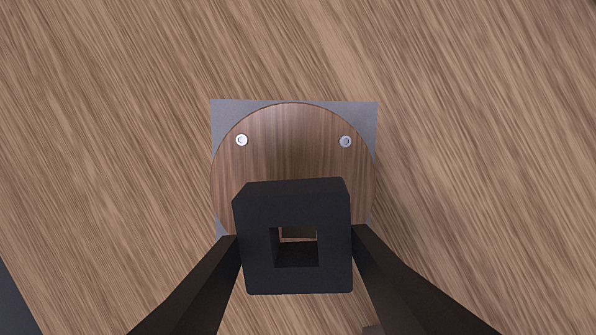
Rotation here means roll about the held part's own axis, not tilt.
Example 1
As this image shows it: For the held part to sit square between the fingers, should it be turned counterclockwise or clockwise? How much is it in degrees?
0°
